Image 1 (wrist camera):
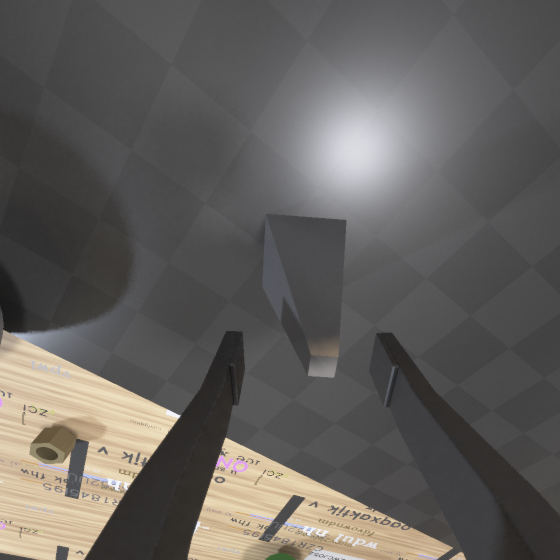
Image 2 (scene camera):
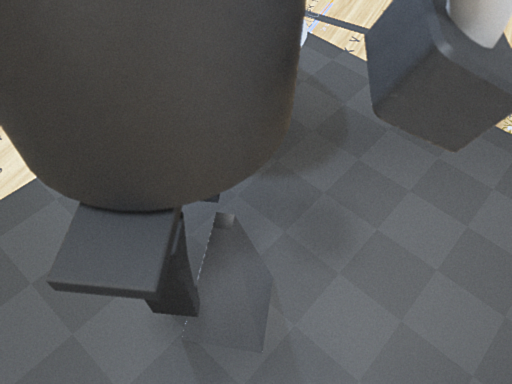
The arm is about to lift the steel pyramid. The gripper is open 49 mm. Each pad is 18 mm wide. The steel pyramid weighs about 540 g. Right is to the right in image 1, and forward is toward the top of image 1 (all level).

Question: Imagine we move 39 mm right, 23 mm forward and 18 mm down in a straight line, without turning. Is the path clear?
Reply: No.
